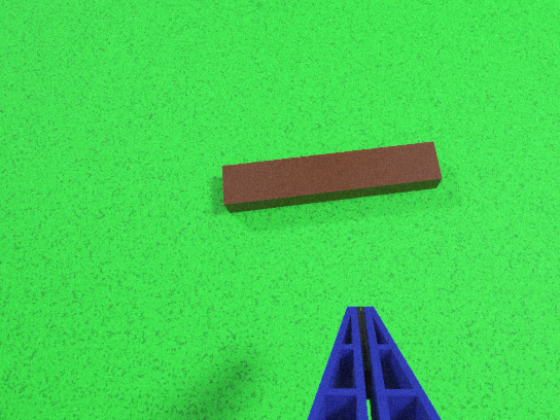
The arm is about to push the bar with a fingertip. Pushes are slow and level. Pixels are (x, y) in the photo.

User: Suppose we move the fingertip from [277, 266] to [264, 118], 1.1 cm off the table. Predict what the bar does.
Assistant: It slides, and turns clockwise by about 45° (seen from above).

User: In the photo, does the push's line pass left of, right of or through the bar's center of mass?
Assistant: Left of it

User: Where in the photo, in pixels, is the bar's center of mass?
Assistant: [331, 177]
